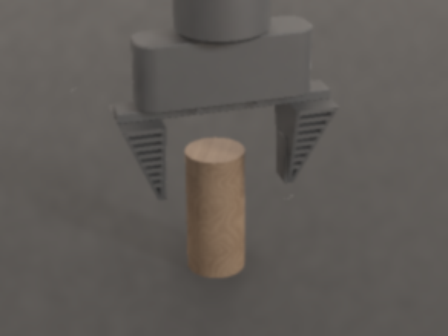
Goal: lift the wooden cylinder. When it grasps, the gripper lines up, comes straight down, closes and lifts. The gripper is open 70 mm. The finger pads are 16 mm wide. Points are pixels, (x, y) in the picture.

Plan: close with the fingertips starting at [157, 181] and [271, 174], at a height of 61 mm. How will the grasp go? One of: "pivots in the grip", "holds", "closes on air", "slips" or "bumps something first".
holds
